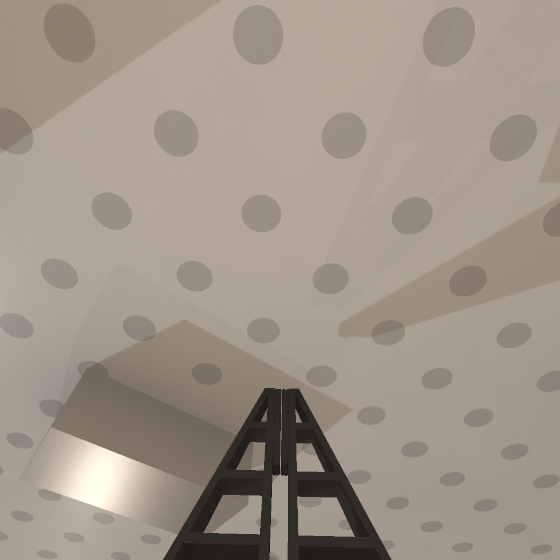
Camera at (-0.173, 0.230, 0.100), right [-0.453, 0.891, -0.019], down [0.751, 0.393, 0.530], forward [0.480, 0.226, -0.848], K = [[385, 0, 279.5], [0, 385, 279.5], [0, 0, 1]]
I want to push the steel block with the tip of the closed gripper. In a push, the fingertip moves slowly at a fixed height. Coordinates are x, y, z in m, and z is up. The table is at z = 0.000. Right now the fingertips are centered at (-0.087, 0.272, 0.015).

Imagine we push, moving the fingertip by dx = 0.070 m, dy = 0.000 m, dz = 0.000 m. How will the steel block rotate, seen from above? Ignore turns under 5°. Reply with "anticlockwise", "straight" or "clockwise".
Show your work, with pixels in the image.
The push goes from (281, 394) to (203, 500).
In the image, it goes mostly down.
The center of mass is at (146, 459). Projected to the push's height, it's at (144, 466).
The push's line passes right of the center of mass.
Pushing down, right of the center of mass, turns it clockwise.
Answer: clockwise

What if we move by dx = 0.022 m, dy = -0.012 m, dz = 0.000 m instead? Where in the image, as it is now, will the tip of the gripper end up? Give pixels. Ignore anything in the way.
(220, 422)

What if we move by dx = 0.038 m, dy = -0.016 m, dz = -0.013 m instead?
(200, 416)

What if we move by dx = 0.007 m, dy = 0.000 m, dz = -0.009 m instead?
(272, 385)

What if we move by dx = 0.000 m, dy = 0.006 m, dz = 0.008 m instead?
(298, 420)

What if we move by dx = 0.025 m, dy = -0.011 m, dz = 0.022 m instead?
(209, 493)
